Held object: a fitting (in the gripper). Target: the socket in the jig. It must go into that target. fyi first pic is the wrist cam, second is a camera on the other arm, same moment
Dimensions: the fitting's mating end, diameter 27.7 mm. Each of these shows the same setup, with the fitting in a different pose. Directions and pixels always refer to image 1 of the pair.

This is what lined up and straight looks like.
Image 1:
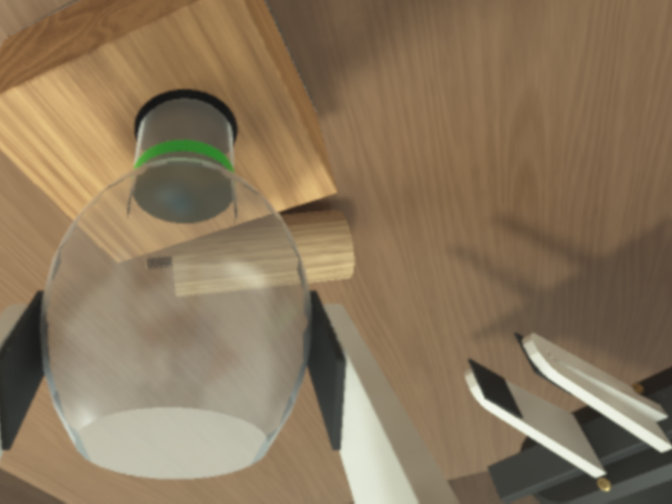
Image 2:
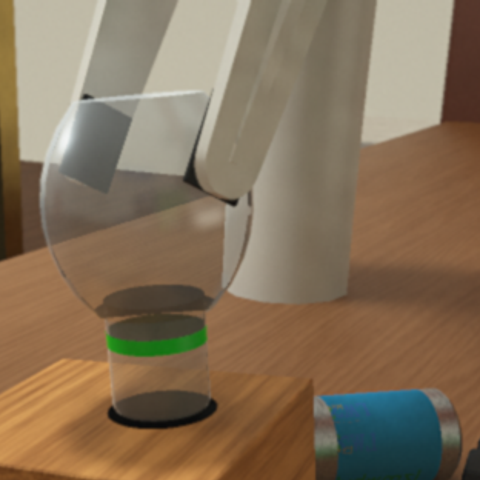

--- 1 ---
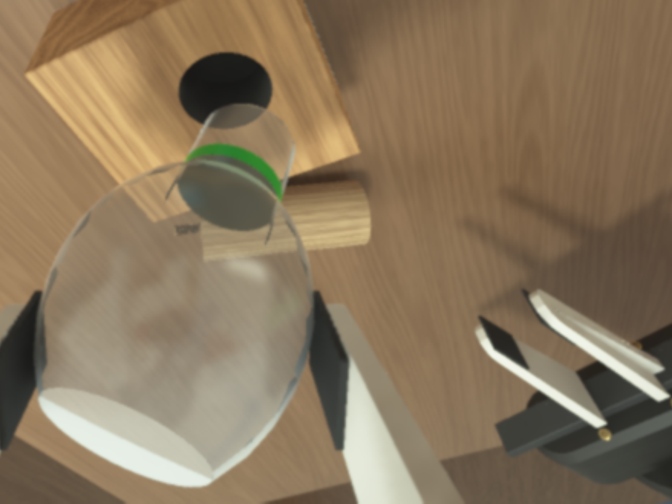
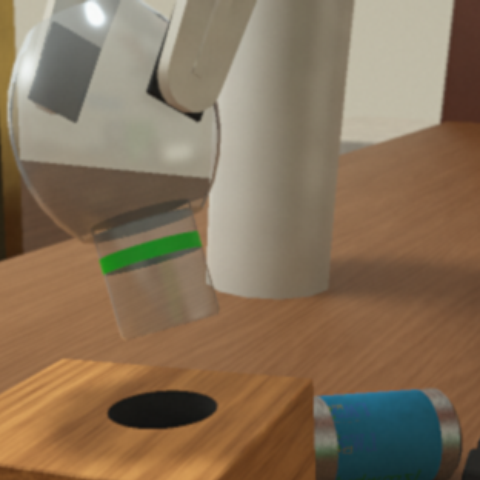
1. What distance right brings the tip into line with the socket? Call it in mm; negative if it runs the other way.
-6.3

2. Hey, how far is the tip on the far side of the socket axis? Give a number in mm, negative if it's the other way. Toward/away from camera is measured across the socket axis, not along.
0.0

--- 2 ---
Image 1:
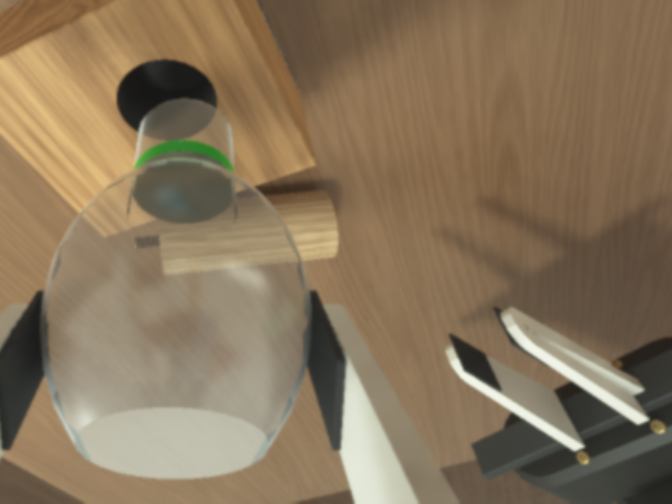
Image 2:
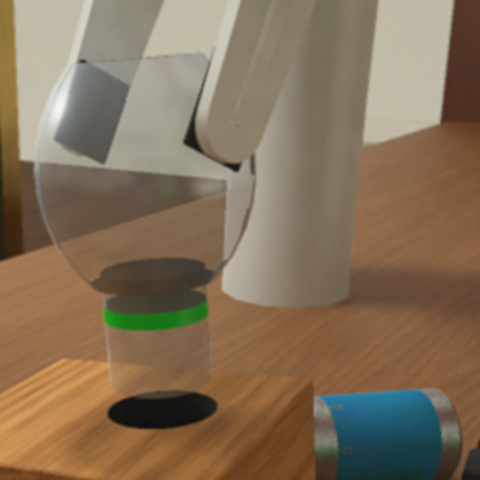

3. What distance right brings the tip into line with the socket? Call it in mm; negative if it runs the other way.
-6.4

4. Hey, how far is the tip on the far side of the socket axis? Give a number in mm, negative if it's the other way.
3.5

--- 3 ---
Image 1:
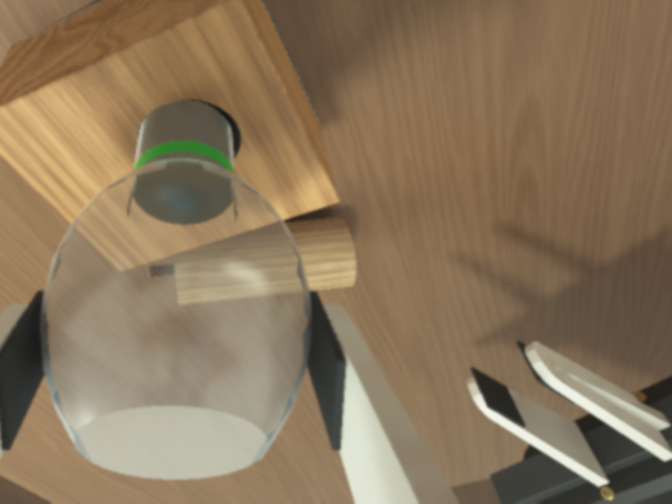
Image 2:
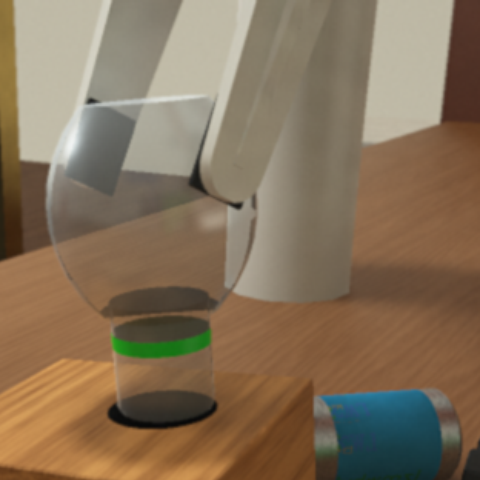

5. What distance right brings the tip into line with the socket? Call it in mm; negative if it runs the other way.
1.2

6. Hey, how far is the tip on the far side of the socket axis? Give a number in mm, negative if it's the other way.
-2.3

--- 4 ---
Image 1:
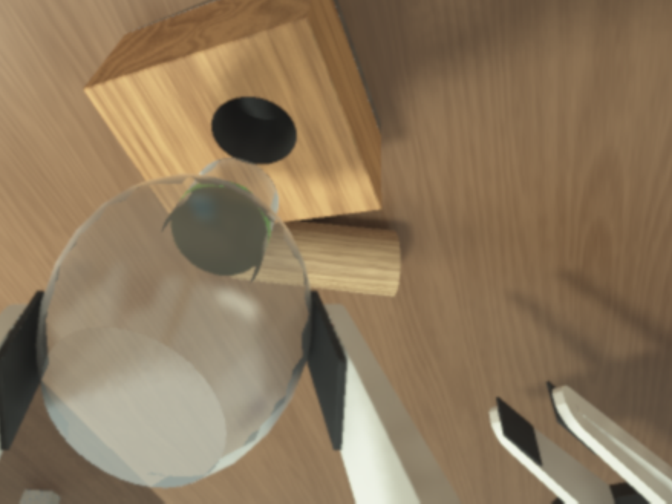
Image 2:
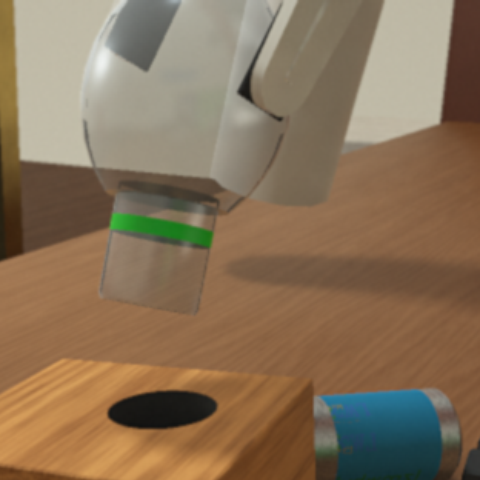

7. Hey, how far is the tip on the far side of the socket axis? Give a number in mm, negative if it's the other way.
2.3
